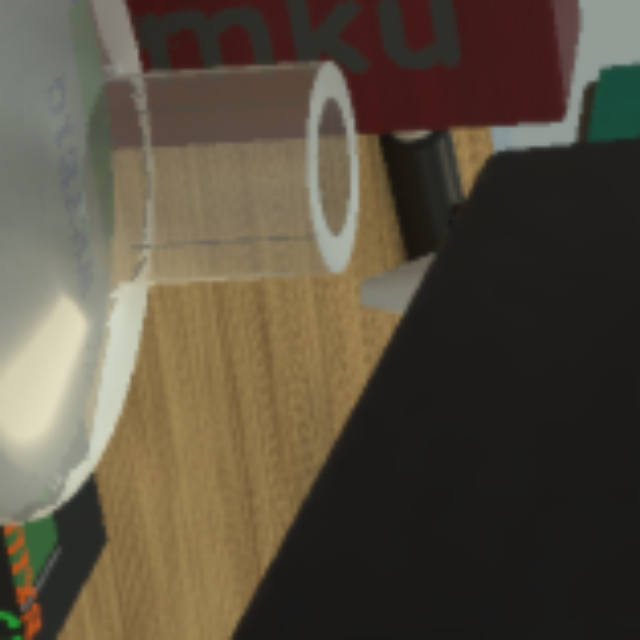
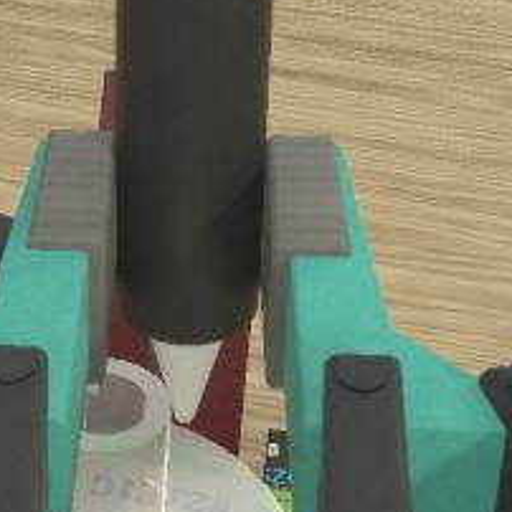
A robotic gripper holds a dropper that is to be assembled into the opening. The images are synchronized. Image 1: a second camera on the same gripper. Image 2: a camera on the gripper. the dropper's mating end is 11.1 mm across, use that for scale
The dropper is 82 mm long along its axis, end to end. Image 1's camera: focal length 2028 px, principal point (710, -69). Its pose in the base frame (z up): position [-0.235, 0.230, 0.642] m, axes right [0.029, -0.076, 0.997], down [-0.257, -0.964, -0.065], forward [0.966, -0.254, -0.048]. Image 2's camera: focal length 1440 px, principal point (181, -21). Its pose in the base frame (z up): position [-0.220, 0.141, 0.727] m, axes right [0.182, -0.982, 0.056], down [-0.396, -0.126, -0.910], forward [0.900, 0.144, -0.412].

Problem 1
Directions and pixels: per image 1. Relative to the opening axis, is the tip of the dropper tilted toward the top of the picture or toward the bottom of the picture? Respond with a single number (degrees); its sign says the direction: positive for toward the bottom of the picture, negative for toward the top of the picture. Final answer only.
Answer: +2
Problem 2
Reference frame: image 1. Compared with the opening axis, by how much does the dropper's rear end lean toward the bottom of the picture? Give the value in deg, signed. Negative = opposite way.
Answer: -2
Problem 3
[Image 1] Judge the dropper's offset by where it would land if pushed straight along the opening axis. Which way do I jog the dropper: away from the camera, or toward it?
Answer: toward
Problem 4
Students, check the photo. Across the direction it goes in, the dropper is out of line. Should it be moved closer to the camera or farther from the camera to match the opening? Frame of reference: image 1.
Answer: Closer
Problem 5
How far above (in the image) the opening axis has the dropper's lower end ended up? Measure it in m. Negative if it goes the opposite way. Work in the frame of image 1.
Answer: -0.0106
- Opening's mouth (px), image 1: (334, 166)
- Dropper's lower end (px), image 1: (363, 293)
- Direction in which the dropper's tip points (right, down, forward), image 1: [-0.99, 0.10, 0.06]
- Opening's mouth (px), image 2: (102, 403)
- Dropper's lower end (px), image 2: (184, 416)
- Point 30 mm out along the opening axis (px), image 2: (111, 205)
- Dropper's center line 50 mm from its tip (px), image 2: (192, 64)
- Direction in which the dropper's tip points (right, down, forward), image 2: [-0.02, 0.91, 0.41]
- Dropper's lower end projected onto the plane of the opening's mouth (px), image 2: (184, 425)
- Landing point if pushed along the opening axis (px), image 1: (346, 294)
